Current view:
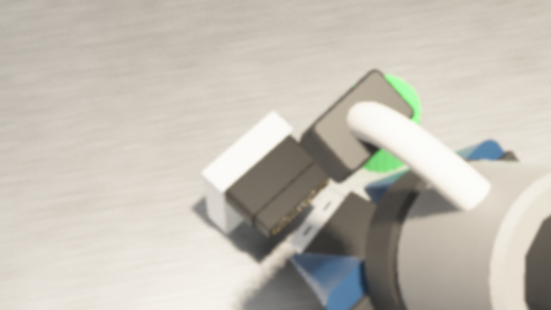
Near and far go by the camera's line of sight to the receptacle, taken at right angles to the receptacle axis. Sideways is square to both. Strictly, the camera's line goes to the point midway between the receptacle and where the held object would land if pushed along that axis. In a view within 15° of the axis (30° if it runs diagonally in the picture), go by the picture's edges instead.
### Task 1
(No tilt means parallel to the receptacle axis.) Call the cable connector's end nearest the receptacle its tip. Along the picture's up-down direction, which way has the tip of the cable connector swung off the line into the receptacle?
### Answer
Downward

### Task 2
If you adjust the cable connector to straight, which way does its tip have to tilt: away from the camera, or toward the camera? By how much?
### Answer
Toward the camera, 7.0 degrees

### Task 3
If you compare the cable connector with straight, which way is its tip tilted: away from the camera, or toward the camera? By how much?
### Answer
Away from the camera, 7.0 degrees
